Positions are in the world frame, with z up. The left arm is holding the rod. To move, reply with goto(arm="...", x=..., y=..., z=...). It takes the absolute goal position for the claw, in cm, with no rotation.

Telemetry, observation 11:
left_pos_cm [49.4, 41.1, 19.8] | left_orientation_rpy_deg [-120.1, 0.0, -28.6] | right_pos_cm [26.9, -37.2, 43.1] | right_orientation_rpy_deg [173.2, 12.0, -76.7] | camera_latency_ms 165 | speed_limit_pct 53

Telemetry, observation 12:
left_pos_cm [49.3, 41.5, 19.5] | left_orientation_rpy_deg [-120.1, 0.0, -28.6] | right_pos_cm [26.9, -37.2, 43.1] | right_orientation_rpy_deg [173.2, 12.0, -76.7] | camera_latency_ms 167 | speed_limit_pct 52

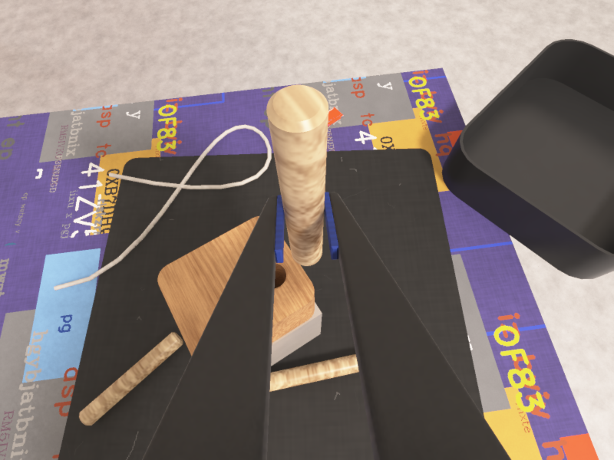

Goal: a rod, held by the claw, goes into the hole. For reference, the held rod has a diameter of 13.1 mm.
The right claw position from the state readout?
[26.9, -37.2, 43.1]

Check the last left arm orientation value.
[-120.1, 0.0, -28.6]

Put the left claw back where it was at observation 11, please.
goto(arm="left", x=49.4, y=41.1, z=19.8)
